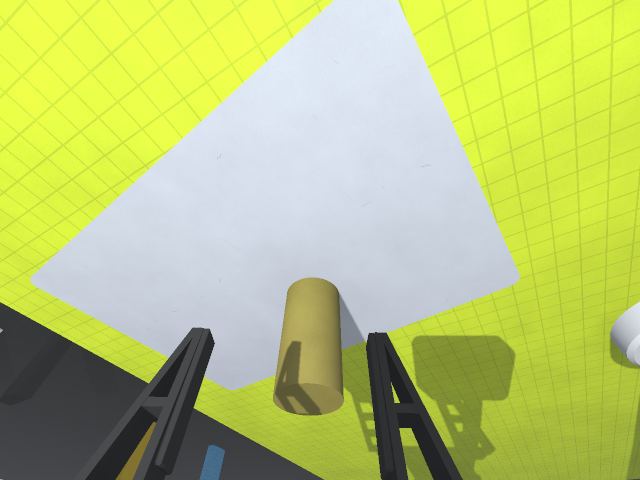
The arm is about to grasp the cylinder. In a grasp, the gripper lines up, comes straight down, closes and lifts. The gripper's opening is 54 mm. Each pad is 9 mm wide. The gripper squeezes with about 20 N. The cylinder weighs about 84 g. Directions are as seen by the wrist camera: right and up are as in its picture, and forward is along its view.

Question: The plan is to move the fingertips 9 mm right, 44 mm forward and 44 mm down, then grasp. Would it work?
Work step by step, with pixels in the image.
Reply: Open fingertips: (263, 394) and (371, 397)
Their height above the table: 83 mm
Way in: clear.
Between the pads: nothing. They close 7 mm short of it.
Answer: No.

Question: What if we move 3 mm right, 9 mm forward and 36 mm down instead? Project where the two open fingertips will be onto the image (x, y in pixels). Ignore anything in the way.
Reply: (229, 423) and (371, 427)

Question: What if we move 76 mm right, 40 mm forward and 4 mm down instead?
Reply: (398, 317) and (509, 320)
